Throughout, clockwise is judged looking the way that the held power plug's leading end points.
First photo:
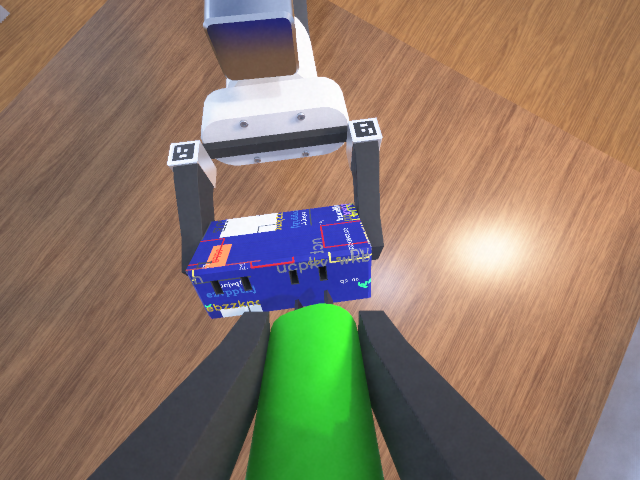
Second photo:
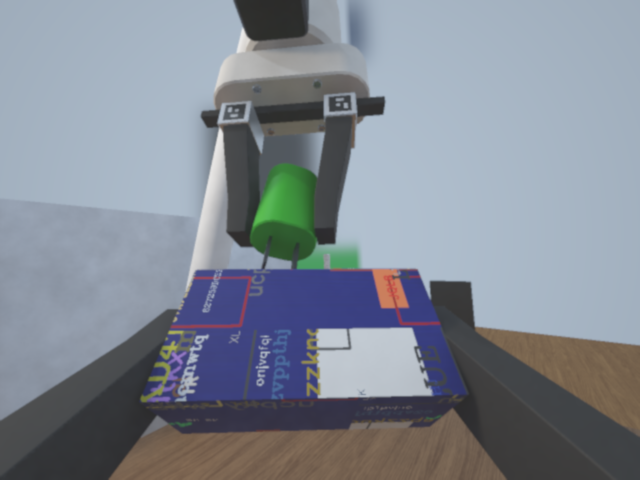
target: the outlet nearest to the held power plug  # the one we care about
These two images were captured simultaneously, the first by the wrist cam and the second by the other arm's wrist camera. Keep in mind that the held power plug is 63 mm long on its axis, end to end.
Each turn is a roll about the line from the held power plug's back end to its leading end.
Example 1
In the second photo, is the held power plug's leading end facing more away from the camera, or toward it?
toward
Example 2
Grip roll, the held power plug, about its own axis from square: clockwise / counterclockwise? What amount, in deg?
23° counterclockwise
